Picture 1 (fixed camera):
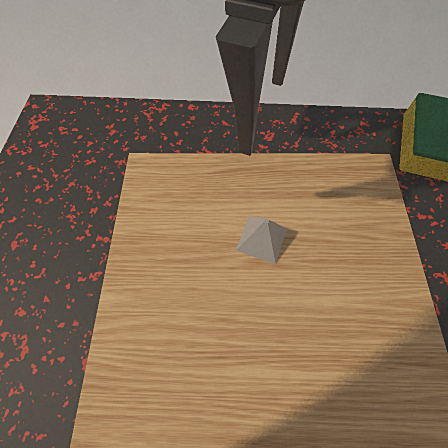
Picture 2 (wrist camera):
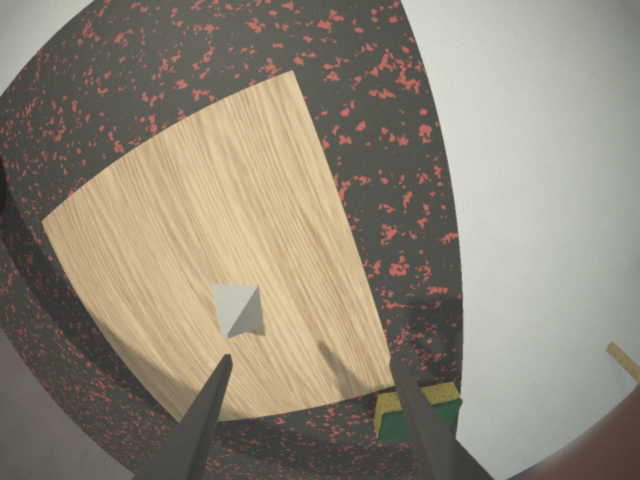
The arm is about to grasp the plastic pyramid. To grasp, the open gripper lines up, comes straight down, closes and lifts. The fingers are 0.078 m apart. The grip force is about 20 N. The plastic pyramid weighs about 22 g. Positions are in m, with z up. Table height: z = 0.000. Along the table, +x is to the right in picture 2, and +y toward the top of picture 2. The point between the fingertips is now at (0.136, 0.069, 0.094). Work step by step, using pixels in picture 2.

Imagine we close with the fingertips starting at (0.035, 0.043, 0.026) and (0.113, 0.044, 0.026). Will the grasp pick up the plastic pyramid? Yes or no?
Open fingertips: (183, 319) and (280, 321)
Their height above the table: 0.026 m
Way in: clear.
The fingers overlap it by 0.015 m from their tips.
Width at the pads: 0.016 m
Once gripped, the pads press on it about 25° from head-on.
Weight: about 22 g
Center of mass: (234, 313), 0.003 m horizontally from the middle of where it's gripped
The pads can hold that.
Answer: Yes
